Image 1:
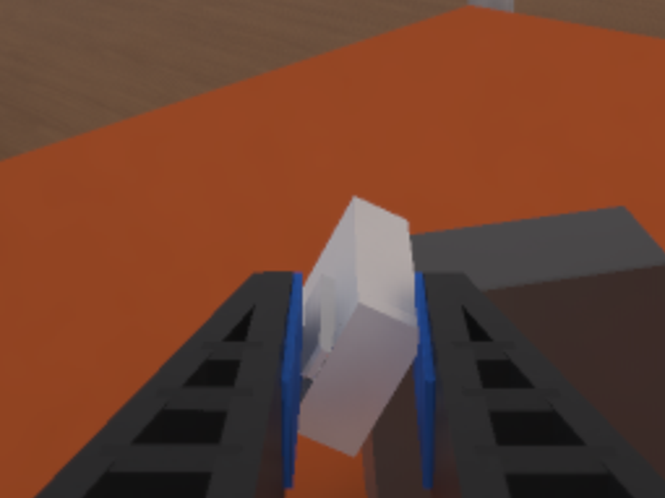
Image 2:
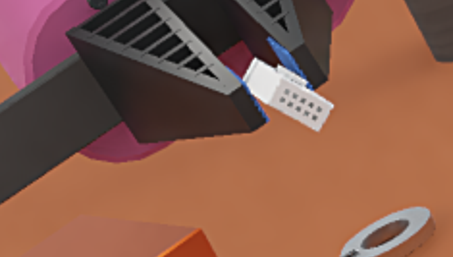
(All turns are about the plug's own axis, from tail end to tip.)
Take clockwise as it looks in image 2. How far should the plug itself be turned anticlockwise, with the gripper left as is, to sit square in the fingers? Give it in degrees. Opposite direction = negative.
-27
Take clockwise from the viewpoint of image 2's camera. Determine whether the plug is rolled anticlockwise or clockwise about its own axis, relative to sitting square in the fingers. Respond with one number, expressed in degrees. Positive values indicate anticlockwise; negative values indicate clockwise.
+27
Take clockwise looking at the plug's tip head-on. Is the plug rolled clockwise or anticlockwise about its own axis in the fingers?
Anticlockwise
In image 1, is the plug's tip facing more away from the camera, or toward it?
Away
